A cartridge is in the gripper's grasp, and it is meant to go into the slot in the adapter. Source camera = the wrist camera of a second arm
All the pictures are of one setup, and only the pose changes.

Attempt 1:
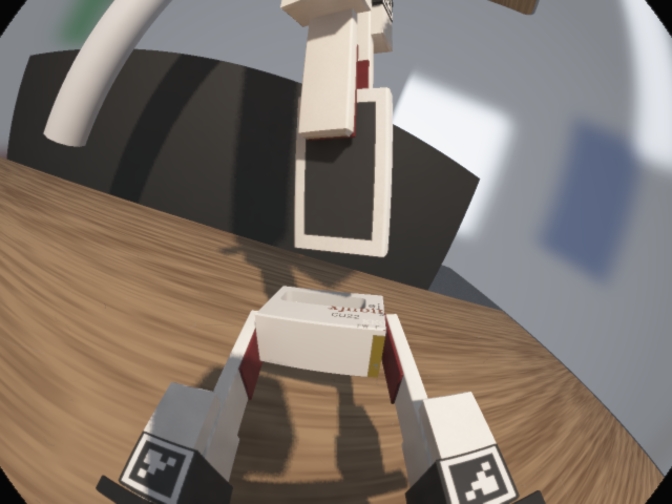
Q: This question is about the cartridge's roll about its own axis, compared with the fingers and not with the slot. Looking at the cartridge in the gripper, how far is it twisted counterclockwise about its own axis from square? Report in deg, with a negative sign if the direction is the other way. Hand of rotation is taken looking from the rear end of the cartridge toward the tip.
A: 5.3
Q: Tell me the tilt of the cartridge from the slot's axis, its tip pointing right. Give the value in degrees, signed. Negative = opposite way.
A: 1.2
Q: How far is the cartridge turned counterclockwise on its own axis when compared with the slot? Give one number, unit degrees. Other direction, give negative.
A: -12.4
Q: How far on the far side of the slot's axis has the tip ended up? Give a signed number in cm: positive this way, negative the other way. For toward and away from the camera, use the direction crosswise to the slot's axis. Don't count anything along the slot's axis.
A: -1.1
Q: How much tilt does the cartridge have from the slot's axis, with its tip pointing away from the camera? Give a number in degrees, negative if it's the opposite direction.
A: 0.5
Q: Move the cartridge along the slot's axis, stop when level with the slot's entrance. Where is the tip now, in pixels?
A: [336, 311]
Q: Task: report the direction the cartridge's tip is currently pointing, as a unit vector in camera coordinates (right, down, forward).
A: [-0.03, 0.97, 0.22]

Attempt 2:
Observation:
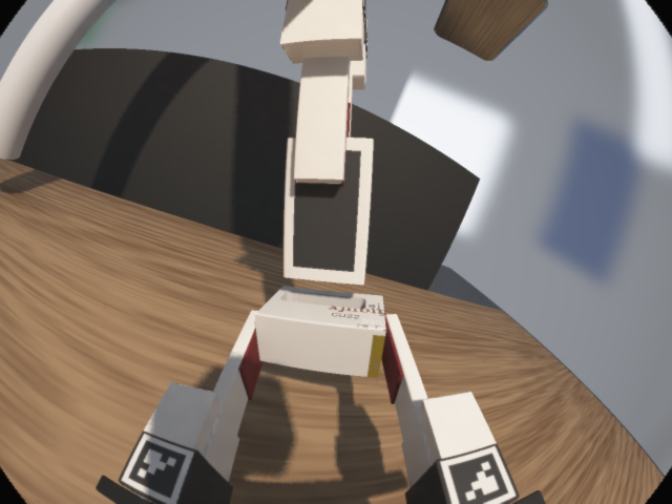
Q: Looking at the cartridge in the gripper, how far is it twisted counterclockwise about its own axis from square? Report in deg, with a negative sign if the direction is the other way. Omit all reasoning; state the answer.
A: 0.0
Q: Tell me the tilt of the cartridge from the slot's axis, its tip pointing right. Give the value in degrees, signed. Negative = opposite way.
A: 0.0
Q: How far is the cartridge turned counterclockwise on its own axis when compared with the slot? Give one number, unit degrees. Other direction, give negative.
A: 0.0
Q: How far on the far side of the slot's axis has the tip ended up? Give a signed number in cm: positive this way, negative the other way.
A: 0.0
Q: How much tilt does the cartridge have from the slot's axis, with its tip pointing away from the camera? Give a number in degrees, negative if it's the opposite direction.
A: 0.0
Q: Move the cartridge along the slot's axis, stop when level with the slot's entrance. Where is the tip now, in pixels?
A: [323, 299]
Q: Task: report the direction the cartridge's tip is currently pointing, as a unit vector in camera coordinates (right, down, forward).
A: [-0.05, 0.98, 0.22]

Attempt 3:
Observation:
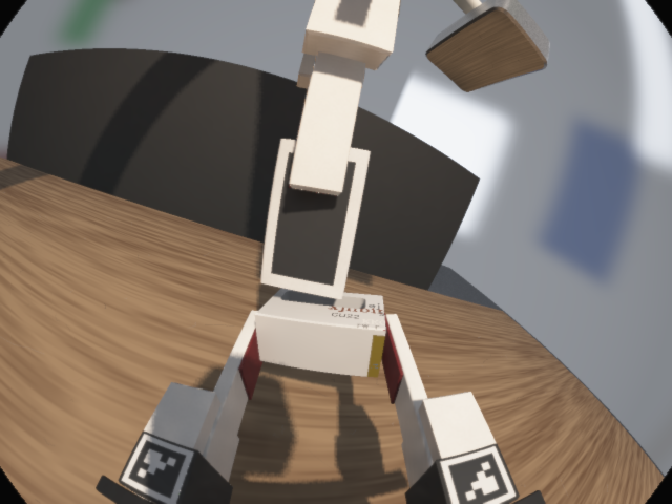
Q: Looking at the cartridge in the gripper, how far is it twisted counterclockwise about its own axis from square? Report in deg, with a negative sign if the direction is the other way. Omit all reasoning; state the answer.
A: -15.5
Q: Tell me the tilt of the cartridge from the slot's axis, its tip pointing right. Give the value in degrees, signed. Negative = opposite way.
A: -7.2
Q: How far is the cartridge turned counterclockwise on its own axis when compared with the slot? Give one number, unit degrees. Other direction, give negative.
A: 4.1
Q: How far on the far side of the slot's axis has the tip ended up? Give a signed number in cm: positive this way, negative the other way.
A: -0.4
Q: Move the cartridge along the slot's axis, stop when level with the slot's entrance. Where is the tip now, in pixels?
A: [301, 302]
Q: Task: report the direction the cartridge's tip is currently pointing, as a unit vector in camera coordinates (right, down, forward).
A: [-0.18, 0.96, 0.21]

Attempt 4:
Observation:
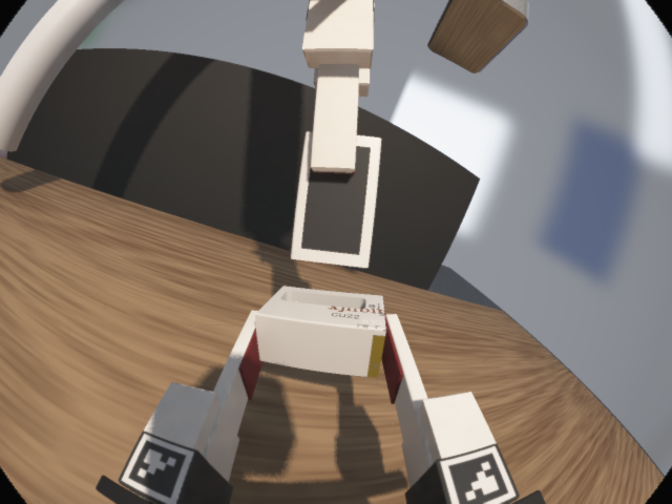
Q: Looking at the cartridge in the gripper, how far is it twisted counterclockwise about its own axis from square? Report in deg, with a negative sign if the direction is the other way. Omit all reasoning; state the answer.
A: 0.0
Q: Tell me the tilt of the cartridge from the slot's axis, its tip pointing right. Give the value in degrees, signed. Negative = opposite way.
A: -3.7
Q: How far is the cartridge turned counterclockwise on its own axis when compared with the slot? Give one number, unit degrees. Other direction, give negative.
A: 3.6
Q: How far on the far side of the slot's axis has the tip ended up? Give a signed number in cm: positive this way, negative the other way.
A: 0.7
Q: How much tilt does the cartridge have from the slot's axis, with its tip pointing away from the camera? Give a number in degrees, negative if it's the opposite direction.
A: -7.1
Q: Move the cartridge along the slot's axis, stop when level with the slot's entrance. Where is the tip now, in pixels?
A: [328, 294]
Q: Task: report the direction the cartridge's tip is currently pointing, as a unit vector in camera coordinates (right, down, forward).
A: [-0.11, 0.99, 0.09]

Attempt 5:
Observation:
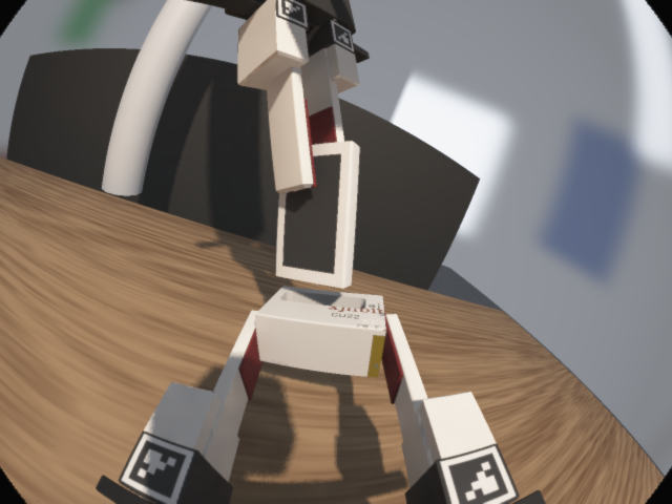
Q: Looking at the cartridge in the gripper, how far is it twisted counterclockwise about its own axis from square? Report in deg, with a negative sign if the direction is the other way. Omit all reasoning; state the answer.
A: 15.2
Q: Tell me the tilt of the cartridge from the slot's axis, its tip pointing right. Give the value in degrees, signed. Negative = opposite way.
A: -1.0
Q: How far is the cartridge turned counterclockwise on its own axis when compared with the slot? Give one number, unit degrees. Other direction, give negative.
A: -17.9
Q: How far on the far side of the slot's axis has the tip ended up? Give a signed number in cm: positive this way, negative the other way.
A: 0.1
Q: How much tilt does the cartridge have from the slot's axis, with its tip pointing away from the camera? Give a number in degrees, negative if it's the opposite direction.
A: -6.2
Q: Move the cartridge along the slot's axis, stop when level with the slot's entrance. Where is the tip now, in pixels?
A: [311, 297]
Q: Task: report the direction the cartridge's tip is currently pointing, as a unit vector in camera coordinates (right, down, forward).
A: [-0.06, 0.99, 0.11]

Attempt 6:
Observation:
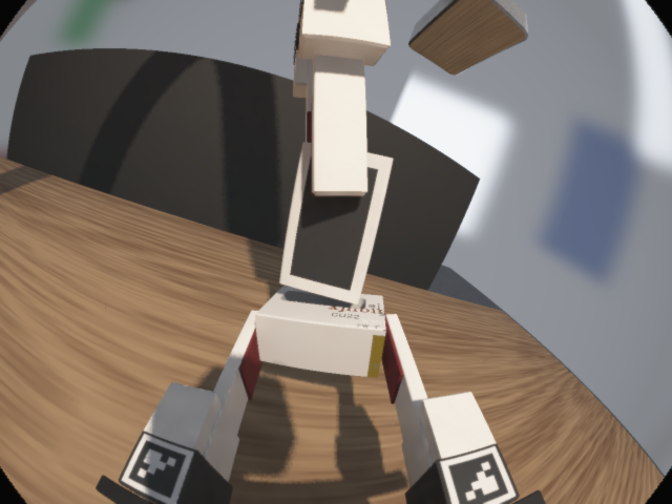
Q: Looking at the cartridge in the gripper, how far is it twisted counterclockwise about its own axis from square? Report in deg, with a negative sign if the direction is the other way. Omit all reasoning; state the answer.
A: -21.1
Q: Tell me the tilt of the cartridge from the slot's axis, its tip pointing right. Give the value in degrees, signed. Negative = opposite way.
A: -8.5
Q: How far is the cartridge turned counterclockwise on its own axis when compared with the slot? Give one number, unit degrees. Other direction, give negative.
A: -1.8
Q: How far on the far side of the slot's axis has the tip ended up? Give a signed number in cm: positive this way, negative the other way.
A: -0.2
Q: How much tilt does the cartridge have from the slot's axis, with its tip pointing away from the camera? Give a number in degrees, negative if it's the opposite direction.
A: 3.9
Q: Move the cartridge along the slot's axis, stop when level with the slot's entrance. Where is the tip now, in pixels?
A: [319, 301]
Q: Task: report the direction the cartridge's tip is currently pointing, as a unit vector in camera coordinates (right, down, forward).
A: [-0.20, 0.94, 0.27]

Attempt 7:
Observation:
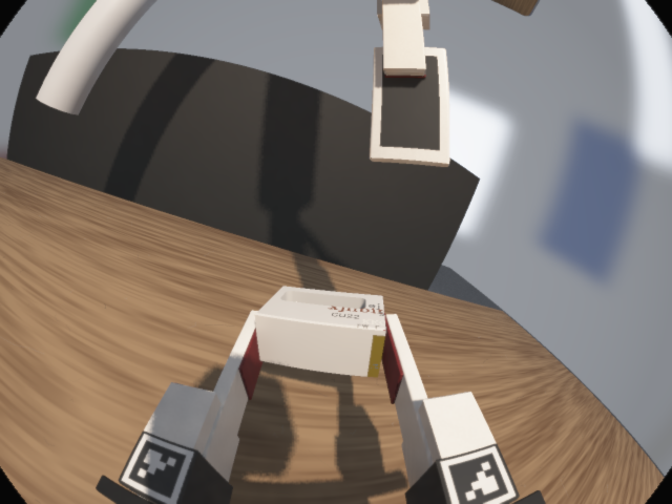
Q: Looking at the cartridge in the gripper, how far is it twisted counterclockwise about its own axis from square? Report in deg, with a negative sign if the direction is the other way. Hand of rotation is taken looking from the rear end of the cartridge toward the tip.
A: 0.0
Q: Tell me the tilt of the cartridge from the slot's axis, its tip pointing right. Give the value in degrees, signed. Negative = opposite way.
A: -0.6
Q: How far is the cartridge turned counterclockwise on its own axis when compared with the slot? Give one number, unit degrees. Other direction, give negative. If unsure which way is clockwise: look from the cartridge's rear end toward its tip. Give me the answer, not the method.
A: -10.3
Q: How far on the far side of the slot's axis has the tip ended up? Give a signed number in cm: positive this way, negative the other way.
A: 0.8
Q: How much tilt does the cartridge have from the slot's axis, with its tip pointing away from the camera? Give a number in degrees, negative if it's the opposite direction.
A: -1.1
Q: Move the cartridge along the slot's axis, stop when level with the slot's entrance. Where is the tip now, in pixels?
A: [397, 298]
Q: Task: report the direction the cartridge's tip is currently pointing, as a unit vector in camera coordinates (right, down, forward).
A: [-0.06, 0.98, 0.20]

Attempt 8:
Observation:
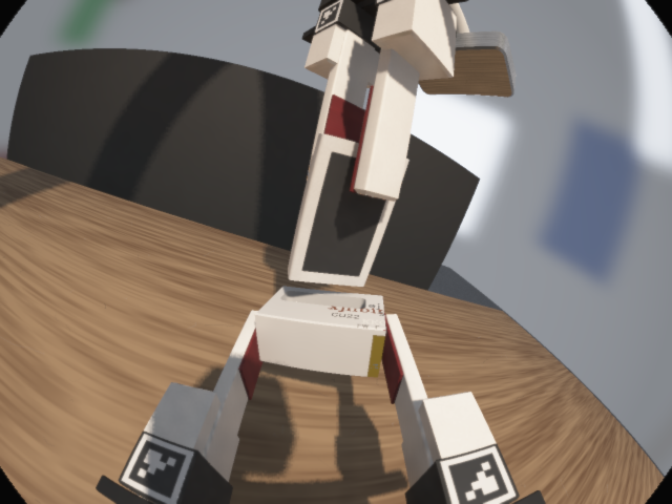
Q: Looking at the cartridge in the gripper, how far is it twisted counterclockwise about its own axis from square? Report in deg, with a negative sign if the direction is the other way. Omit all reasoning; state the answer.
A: -25.9
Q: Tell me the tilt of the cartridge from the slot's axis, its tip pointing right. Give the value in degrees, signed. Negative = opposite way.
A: -11.9
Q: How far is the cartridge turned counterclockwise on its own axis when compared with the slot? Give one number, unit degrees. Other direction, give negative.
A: 23.3
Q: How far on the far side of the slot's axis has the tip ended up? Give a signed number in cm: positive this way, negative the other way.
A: 0.3
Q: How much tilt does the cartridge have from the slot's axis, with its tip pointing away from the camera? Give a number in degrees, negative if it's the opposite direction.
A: 13.9
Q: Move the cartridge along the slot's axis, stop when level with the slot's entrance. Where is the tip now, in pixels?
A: [325, 297]
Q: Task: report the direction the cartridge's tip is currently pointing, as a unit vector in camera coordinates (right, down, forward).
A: [-0.26, 0.87, 0.43]
